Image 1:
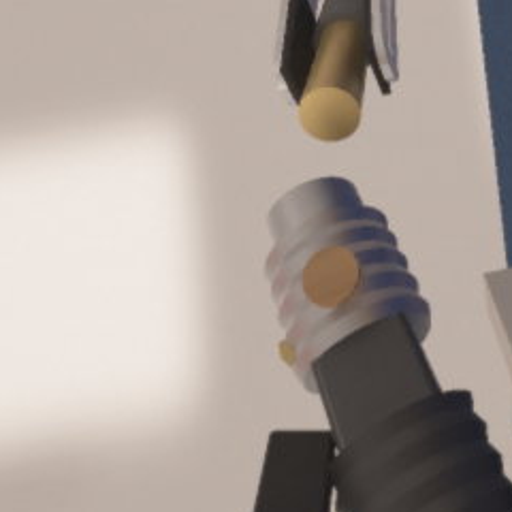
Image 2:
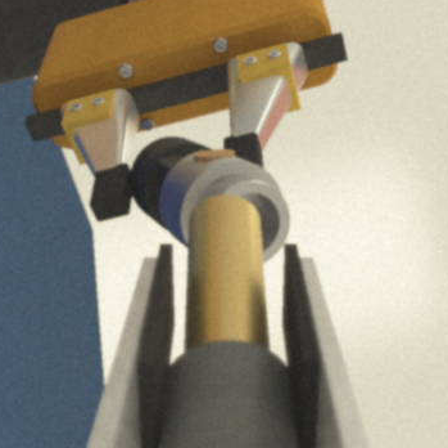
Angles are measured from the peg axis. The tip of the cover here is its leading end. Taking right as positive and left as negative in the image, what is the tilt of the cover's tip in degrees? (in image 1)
-28°
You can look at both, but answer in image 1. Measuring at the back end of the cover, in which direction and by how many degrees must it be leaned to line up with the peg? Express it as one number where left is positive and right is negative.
+28°
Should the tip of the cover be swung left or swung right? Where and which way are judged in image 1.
It should be swung right.
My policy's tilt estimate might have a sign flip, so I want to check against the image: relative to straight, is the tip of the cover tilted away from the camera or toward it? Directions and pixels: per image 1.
The tip is tilted toward the camera.
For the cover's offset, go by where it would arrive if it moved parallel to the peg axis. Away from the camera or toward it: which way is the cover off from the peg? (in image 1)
away
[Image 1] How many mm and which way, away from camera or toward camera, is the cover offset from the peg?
13.9 mm away from the camera.
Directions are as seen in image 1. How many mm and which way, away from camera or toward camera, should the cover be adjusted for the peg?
13.9 mm toward the camera.
